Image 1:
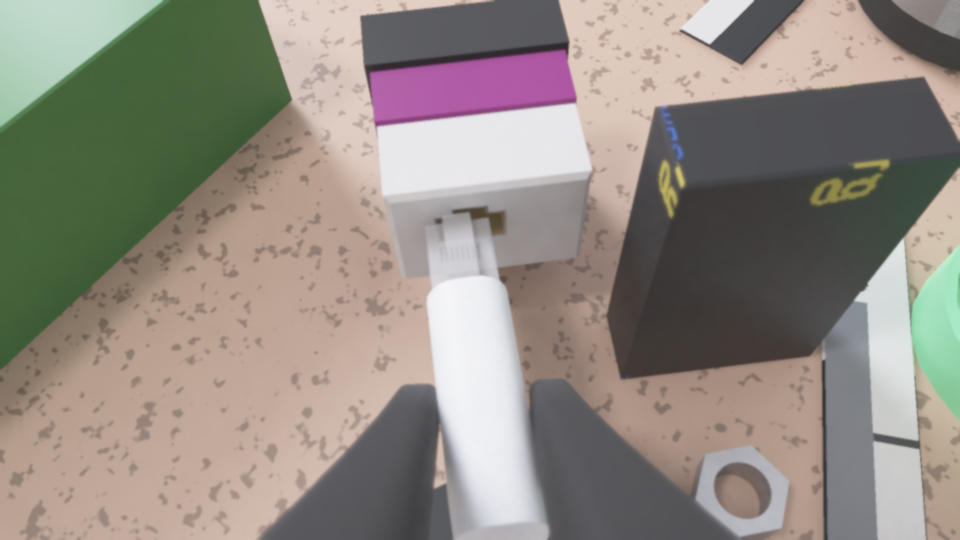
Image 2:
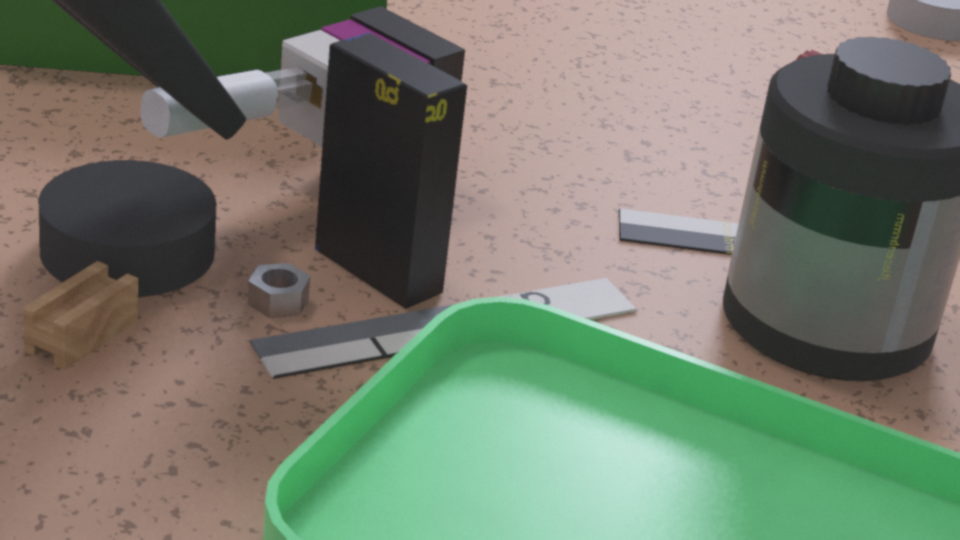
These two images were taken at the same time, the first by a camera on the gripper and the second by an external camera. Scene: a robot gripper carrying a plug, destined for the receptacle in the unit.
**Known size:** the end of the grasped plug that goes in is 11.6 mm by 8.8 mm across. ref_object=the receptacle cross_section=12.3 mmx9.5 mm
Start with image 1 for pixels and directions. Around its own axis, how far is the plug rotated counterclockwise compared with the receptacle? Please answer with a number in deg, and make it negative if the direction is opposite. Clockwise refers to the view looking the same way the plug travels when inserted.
0
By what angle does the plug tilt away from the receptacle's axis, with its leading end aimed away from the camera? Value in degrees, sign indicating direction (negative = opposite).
6
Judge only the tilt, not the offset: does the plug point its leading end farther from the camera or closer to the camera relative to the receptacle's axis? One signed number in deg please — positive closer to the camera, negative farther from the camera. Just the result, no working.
-6
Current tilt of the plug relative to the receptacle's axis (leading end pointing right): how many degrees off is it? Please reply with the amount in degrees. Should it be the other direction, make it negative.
0
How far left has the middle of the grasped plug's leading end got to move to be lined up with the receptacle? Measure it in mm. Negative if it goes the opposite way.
-3
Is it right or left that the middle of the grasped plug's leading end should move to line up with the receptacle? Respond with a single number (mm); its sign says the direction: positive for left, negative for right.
-3
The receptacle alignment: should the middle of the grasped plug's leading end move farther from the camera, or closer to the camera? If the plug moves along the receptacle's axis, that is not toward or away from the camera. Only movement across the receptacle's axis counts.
Farther
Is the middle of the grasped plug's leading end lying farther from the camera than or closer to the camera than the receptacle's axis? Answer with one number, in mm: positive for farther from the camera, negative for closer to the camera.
-1
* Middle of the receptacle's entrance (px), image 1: (471, 226)
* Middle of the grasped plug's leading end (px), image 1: (457, 232)
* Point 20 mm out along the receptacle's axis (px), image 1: (485, 321)
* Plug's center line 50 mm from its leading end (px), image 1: (495, 494)
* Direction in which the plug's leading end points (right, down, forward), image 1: [-0.13, -0.79, 0.60]
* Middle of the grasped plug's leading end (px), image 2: (299, 86)
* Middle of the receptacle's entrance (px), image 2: (309, 91)
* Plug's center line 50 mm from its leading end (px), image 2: (172, 110)
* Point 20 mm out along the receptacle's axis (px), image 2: (259, 107)
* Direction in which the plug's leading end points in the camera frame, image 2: [0.68, -0.21, 0.70]
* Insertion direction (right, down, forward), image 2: [0.70, -0.30, 0.65]
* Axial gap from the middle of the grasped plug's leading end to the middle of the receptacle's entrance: 2 mm
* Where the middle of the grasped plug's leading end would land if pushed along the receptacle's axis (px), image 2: (303, 85)
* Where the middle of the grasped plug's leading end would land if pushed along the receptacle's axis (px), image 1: (456, 224)
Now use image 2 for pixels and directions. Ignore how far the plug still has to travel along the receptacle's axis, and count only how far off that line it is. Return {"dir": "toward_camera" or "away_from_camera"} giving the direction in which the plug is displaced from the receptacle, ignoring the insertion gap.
{"dir": "away_from_camera"}
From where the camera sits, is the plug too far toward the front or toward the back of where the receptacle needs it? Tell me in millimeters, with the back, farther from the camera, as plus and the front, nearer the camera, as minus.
+2 mm
